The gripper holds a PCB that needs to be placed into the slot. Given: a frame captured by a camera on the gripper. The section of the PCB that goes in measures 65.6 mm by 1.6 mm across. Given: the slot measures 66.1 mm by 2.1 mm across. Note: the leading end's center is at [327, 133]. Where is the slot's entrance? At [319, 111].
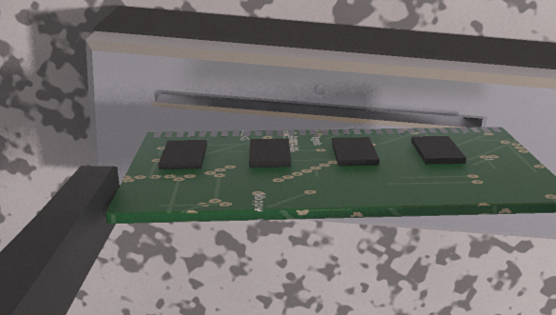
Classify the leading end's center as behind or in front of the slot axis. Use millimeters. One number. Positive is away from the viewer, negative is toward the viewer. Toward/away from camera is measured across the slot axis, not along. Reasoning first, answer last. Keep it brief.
Leading end at [327, 133], slot at [319, 111]
Gap along the axis ≈ 14.2 mm
Pushed straight in, it lands at [329, 108]
Its miss has a component of 3.9 px toward the viewer
Scale that way ≈ 4.76 px/mm
Offset = 3.9 / 4.76 = 0.8 mm
=> -0.8
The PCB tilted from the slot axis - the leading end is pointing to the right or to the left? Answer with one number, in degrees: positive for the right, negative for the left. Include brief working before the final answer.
Leading end at [327, 133]
30 mm back along its center line: [342, 182]
If it were straight, that would be at [322, 202]
The difference has a component of 17.4 px to the right
At about 6.55 px/mm, that's 17.4 / 6.55 = 2.7 mm
Its tail end leans asin(2.7 / 30) = 5° that way, so its leading end points to the left
=> -5
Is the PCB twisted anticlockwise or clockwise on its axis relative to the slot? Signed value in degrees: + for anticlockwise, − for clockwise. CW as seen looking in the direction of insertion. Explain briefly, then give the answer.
Across its leading end, its midline runs from [154, 136] to [495, 130]
Matched to the slot, that would run from [154, 124] to [493, 142]
So it's rolled about 4° anticlockwise
=> 4
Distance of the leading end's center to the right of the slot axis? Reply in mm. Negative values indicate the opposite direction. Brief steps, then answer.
Leading end at [327, 133], slot at [319, 111]
Gap along the axis ≈ 14.2 mm
Pushed straight in, it lands at [329, 108]
Its miss has a component of 10.3 px to the right
Scale that way ≈ 4.99 px/mm
Offset = 10.3 / 4.99 = 2.1 mm
=> 2.1
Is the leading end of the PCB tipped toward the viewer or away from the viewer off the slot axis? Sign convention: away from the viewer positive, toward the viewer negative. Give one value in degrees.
6
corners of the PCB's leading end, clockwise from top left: [154, 131], [495, 126], [494, 134], [154, 140]
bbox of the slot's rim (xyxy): [157, 93, 479, 129]
